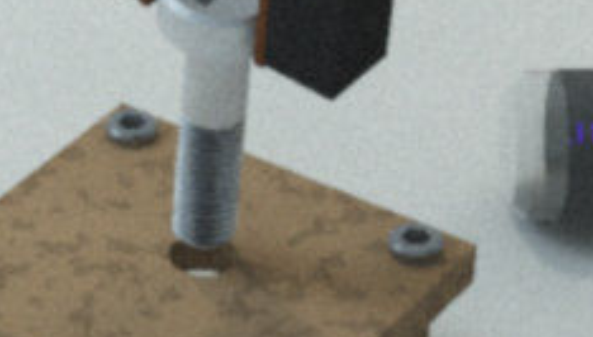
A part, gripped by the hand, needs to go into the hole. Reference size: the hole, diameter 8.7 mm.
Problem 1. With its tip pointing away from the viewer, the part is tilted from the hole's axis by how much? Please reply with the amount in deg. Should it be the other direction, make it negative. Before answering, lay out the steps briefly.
Tip at x=204, y=228
30 mm back along its center line: x=219, y=41
If it were straight, that would be at x=209, y=22
The difference has a component of 16.9 px toward the viewer
At about 4.56 px/mm, that's 16.9 / 4.56 = 3.7 mm
Its tail end leans asin(3.7 / 30) = 7° that way, so its tip points away from the viewer
Final answer: 7
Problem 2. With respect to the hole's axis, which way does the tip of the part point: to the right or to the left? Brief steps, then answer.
Tip at x=204, y=228
30 mm back along its center line: x=219, y=41
If it were straight, that would be at x=209, y=22
The difference has a component of 10.3 px to the right
At about 8.58 px/mm, that's 10.3 / 8.58 = 1.2 mm
Its tail end leans asin(1.2 / 30) = 2° that way, so its tip points to the left
Final answer: Left
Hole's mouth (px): x=203, y=254
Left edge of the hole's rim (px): x=168, y=253
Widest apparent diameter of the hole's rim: 71 px
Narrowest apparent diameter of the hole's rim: 42 px
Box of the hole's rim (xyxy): [168, 233, 238, 275]
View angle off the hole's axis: 54°
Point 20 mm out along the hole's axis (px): x=207, y=120
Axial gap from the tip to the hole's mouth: 4.1 mm
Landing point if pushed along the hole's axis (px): x=203, y=254
